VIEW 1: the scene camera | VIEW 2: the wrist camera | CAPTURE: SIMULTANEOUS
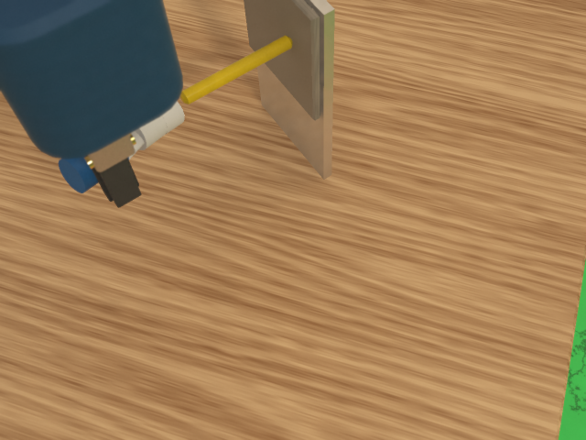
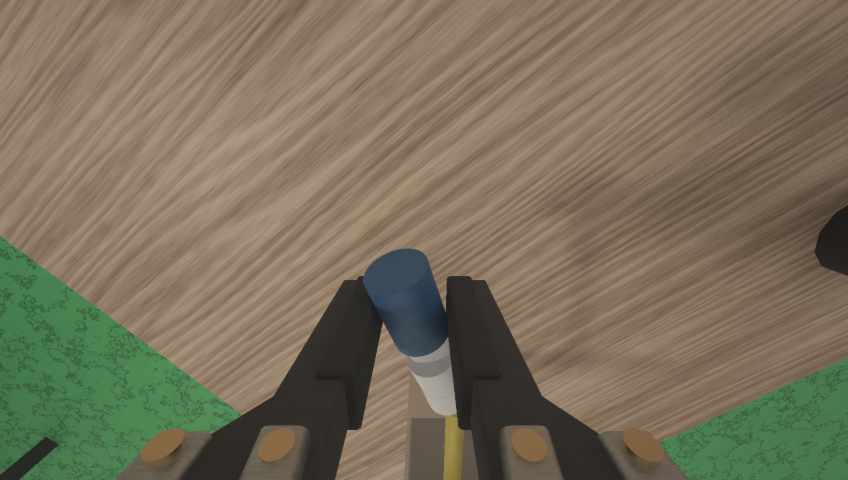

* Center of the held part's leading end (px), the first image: (173, 109)
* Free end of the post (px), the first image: (182, 99)
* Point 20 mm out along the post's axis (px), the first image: (144, 120)
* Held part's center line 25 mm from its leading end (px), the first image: (132, 136)
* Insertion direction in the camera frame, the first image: [0.83, -0.51, 0.24]
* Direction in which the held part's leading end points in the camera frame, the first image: [0.63, -0.56, 0.54]
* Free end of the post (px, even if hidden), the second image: (455, 405)
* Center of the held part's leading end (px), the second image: (448, 393)
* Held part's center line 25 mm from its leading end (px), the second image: (430, 351)
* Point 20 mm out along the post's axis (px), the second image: (457, 361)
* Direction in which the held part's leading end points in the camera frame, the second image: [0.26, 0.79, 0.55]
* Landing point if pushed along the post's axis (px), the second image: (447, 407)
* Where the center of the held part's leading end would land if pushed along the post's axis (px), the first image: (185, 102)

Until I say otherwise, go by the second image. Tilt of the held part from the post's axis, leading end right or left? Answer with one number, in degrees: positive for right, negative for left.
14

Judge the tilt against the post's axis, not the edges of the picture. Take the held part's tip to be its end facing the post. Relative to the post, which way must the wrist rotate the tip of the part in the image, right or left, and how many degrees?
Left, 14 degrees

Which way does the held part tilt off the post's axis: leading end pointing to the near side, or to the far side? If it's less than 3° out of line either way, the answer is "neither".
Far side

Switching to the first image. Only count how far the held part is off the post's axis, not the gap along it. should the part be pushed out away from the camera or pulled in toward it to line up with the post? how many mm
pushed out away from the camera, 2.2 mm

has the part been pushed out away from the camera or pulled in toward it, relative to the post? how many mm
pulled in toward the camera, 2.2 mm

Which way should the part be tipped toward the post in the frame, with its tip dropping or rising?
dropping

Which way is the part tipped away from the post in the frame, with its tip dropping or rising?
rising

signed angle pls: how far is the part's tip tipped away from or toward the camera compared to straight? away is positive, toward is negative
+20°

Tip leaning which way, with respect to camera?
Away from the camera.

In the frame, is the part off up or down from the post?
down

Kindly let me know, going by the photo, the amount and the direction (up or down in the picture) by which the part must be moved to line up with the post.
Up, 1.9 mm
